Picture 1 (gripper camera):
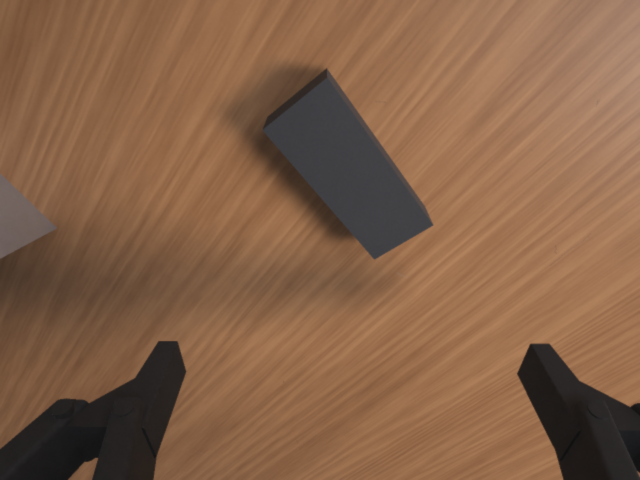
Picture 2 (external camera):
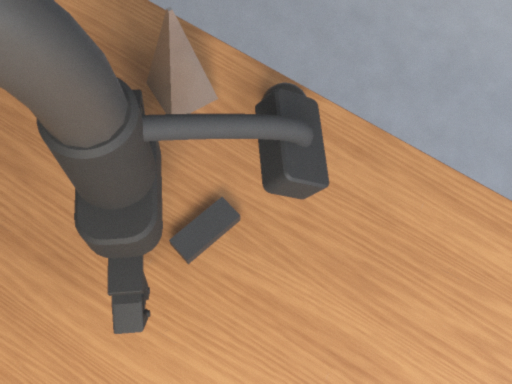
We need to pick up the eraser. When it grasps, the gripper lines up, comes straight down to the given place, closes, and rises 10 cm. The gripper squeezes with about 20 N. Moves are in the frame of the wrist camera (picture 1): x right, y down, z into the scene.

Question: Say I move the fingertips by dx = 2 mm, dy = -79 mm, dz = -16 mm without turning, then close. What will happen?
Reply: A finger catches its edge, and pushes it aside.
